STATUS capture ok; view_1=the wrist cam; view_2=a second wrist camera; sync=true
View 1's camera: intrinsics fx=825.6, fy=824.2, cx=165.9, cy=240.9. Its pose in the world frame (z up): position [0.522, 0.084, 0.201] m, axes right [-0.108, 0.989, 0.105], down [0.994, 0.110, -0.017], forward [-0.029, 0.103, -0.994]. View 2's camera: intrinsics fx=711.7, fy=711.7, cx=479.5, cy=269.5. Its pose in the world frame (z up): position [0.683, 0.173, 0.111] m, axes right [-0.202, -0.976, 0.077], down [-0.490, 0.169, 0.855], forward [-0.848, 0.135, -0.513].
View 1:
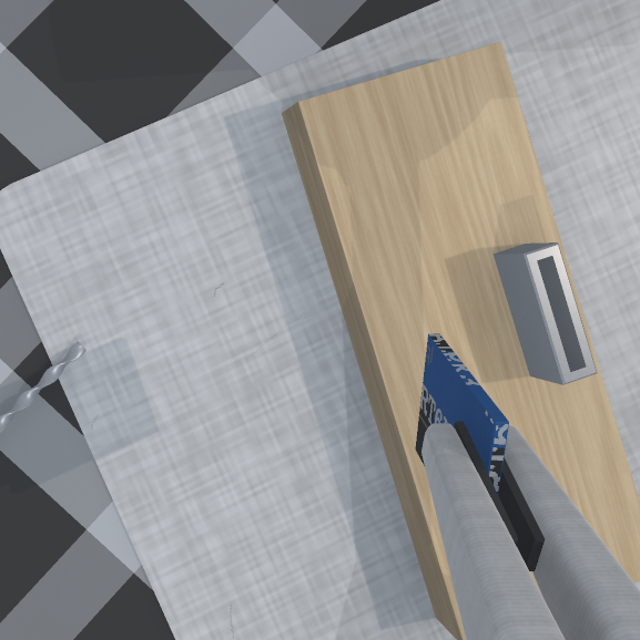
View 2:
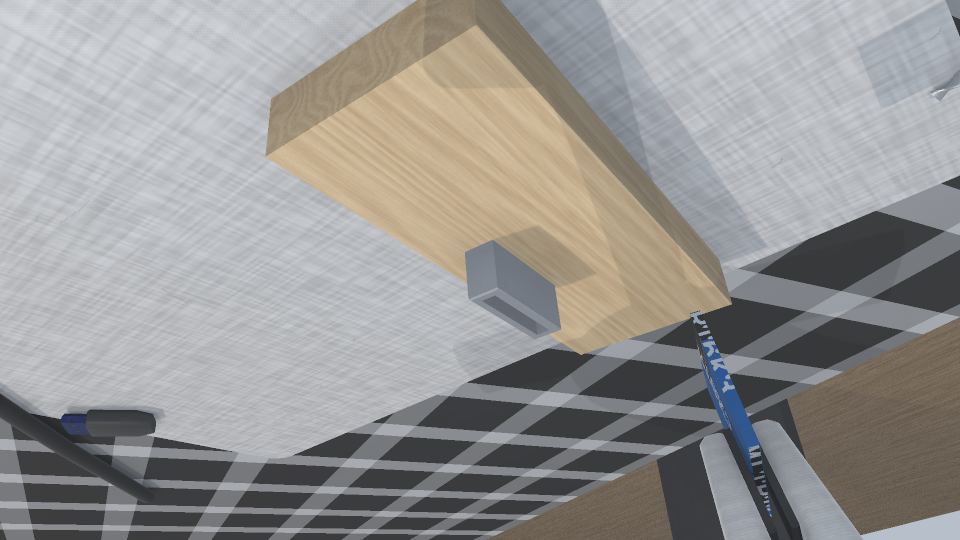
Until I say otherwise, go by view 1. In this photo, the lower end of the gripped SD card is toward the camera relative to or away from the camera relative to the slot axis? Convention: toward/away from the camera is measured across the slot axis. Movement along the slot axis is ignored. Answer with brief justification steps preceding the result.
View 1: leading end at (426, 392), slot at (561, 313)
View 2: leading end at (703, 350), slot at (517, 316)
Let g be the gap along the axis, d the offset away from view 1's camera, and s the offset downward in view 1
s ≈ 21.4 mm
In view 1 it looks -21.1 mm out along the axis: 0.53 g + 0.85 d - 0.09 s = -21.1
In view 2 it looks 11.3 mm out along the axis: 0.89 g - 0.45 s = 11.3
Solving: g = 23.5 mm, d = -37.2 mm
=> toward
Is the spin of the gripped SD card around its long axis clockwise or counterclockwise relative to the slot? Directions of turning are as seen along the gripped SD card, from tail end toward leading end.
clockwise
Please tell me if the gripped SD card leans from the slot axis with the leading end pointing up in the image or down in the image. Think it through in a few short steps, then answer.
Leading end at (426, 392)
10 mm back along its center line: (444, 419)
If it were straight, that would be at (450, 401)
The difference has a component of 18.9 px down in the image
At about 5.74 px/mm, that's 18.9 / 5.74 = 3.3 mm
Its tail end leans asin(3.3 / 10) = 19° that way, so its leading end points up in the image
=> up
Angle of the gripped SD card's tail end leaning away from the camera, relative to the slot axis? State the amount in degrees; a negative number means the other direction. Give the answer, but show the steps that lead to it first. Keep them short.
Leading end at (426, 392)
10 mm back along its center line: (444, 419)
If it were straight, that would be at (450, 401)
The difference has a component of 1.4 px toward the camera
At about 5.49 px/mm, that's 1.4 / 5.49 = 0.3 mm
Its tail end leans asin(0.3 / 10) = 2° that way, so its leading end points away from the camera
=> -2
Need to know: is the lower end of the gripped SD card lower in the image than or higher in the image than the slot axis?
lower
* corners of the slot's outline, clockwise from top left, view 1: (536, 260), (552, 255), (586, 366), (570, 372)
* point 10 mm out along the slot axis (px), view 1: (589, 317)
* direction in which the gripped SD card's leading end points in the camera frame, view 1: [0.00, -0.30, 0.95]
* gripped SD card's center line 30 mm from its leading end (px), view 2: (756, 474)
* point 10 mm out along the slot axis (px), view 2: (521, 352)
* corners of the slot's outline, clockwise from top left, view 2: (481, 300), (495, 295), (549, 330), (537, 334)
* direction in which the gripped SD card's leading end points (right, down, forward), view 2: [-0.07, -0.64, 0.77]
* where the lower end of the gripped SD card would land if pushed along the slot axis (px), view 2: (678, 254)
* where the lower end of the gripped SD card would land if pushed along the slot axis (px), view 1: (381, 374)
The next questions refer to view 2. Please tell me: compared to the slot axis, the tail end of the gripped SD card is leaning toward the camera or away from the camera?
toward
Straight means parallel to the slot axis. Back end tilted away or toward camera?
toward
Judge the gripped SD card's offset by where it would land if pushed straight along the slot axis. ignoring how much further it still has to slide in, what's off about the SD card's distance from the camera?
it's too close
